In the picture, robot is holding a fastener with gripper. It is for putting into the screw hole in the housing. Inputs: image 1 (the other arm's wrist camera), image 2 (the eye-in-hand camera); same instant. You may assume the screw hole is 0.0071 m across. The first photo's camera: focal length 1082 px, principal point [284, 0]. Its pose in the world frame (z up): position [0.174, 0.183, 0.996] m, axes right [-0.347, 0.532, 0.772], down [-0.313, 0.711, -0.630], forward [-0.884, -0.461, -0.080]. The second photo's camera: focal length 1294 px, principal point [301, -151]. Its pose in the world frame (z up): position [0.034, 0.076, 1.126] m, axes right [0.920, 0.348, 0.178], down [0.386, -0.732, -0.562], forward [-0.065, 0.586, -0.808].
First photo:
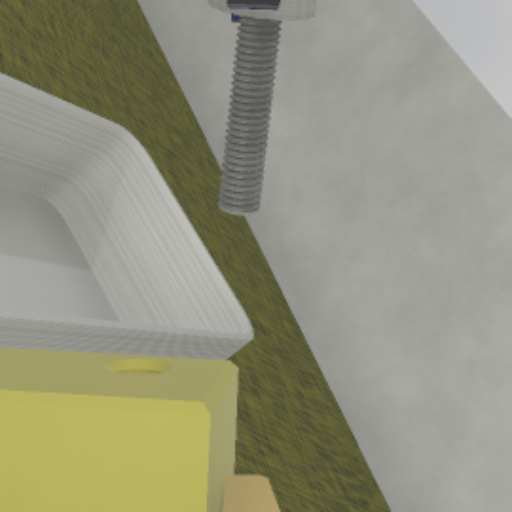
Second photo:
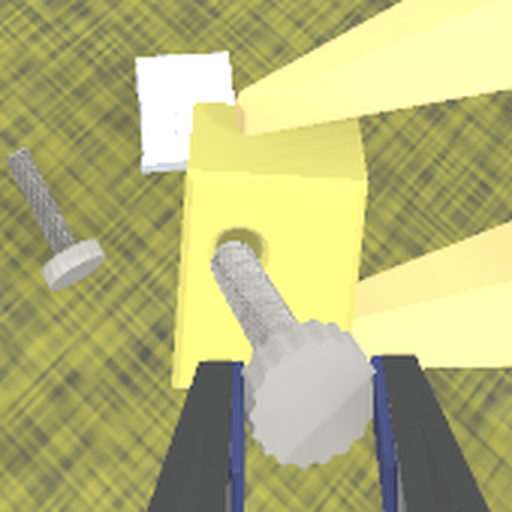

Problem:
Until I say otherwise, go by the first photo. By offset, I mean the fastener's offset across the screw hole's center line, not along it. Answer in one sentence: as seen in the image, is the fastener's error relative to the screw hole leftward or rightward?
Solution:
Its error is rightward.

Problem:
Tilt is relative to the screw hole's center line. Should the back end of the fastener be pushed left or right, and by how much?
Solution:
Left, 3.3°

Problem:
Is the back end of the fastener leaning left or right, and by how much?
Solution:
Right, 3.3°

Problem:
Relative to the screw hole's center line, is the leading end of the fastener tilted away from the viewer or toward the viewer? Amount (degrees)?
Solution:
Away, 17.2 degrees

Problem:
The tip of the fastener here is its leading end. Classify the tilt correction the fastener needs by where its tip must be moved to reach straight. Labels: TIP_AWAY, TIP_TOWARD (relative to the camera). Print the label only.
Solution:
TIP_TOWARD
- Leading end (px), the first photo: [238, 208]
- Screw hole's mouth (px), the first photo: [139, 366]
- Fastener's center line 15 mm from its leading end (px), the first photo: [250, 103]
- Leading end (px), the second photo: [231, 261]
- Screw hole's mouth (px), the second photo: [238, 254]
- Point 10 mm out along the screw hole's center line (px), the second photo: [237, 293]
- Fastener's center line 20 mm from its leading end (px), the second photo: [279, 341]
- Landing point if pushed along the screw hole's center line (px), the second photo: [234, 177]
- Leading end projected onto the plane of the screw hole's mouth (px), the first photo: [231, 369]

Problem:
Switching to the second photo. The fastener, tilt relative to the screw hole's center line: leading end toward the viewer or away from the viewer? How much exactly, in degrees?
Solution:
Away, 5.5 degrees
